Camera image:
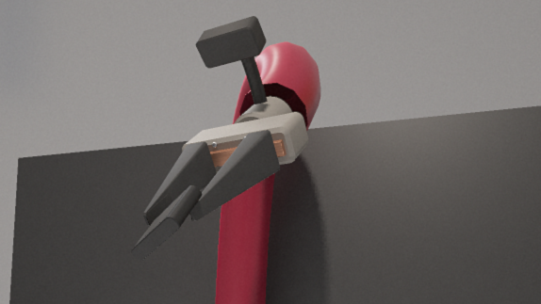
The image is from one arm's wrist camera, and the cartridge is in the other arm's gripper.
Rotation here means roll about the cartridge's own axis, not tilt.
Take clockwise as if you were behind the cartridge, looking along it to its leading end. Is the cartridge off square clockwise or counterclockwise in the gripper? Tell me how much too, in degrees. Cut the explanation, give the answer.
29 deg clockwise
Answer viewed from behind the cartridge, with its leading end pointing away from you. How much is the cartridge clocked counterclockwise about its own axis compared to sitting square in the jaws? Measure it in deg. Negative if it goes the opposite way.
-29
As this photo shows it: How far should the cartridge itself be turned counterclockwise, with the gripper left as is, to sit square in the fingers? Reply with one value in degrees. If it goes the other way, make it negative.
-29
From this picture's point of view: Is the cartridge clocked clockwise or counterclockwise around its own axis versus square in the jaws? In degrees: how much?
29 deg counterclockwise
